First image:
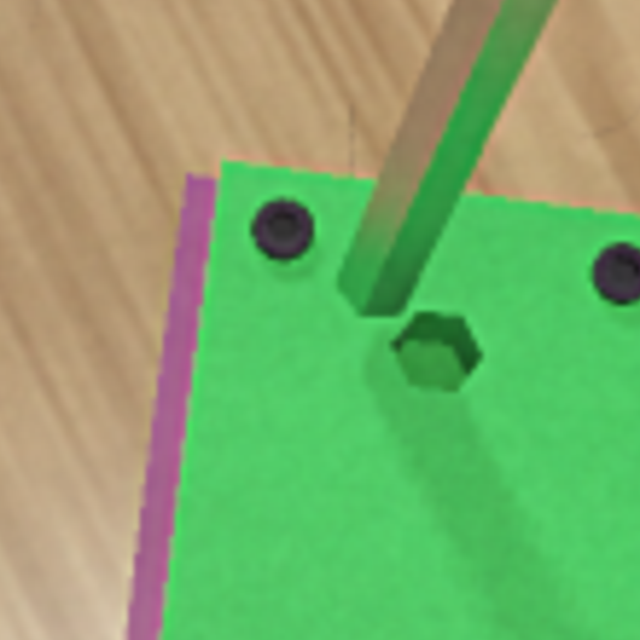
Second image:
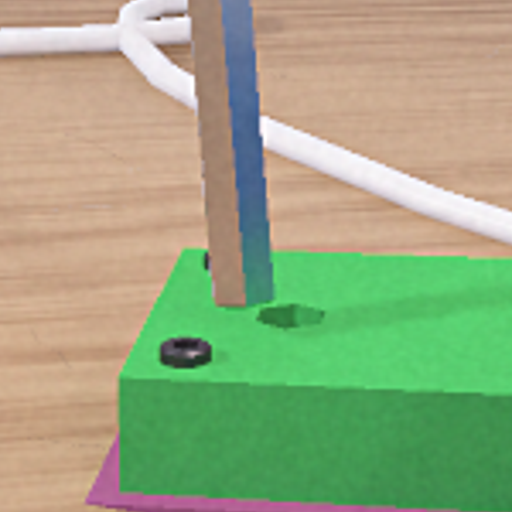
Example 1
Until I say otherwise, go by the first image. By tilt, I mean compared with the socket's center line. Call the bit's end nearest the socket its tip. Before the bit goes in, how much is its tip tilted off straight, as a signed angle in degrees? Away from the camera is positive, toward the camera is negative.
-5°
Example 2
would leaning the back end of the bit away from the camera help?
no
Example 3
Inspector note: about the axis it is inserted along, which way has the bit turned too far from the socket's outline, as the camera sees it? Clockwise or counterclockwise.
counterclockwise
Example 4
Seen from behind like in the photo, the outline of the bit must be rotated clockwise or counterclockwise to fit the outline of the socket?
clockwise
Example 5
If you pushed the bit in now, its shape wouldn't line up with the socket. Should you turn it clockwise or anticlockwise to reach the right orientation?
Turn it clockwise.
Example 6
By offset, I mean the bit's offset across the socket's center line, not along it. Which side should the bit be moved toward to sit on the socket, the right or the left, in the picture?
right
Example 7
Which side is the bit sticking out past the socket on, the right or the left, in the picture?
left
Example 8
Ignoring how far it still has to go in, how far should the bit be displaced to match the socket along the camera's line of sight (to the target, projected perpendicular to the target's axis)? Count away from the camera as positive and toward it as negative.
-2.3 mm
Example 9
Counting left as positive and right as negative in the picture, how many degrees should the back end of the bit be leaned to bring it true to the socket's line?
3°
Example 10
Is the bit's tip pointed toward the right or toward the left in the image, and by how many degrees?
Toward the left, 3°
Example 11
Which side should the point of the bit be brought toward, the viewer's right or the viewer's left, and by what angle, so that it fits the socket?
The viewer's right, 3°
